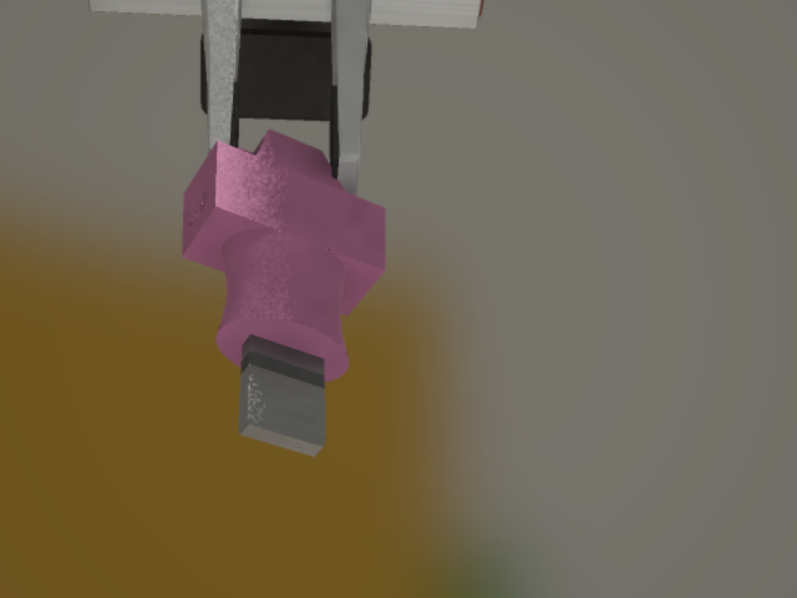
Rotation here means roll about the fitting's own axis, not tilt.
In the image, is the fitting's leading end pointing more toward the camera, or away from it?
toward
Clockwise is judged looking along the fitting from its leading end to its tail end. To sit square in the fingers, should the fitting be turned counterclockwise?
yes
